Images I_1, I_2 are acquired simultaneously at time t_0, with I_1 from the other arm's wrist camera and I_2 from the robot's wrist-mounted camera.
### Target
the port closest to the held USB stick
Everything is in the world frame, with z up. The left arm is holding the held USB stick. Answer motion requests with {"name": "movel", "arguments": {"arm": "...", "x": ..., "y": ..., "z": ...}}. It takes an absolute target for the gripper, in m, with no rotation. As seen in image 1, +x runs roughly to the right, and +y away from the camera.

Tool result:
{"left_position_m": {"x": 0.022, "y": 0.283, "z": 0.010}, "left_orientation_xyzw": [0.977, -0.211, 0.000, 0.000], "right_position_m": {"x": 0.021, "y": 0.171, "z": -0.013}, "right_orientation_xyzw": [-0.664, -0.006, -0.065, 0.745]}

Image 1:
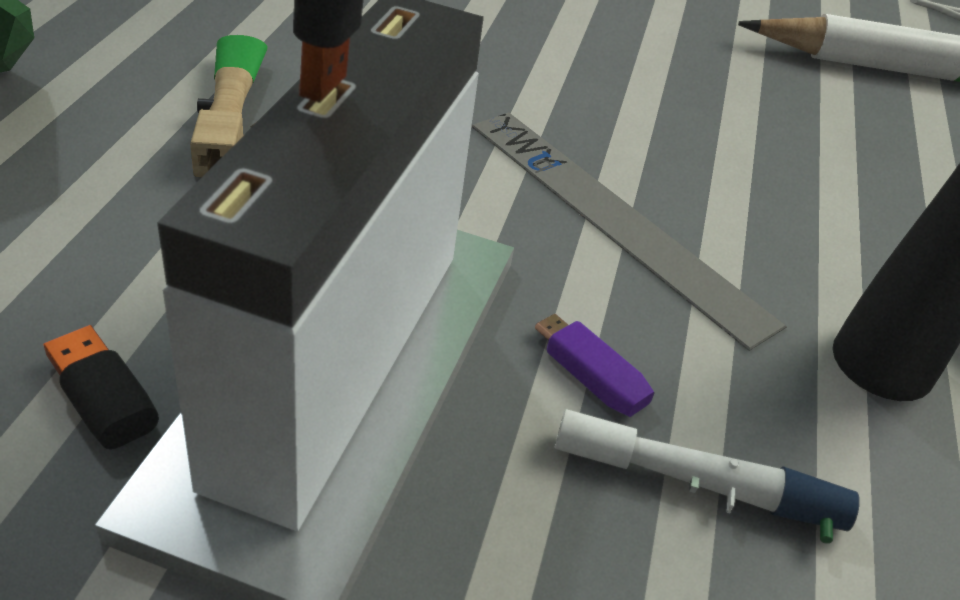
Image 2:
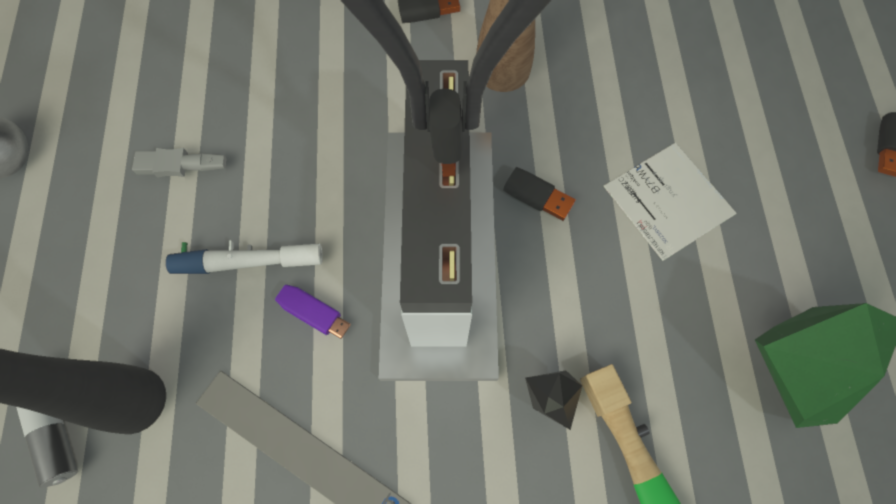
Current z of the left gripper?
0.010
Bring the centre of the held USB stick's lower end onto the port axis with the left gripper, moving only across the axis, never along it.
{"name": "movel", "arguments": {"arm": "left", "x": 0.023, "y": 0.285, "z": 0.010}}
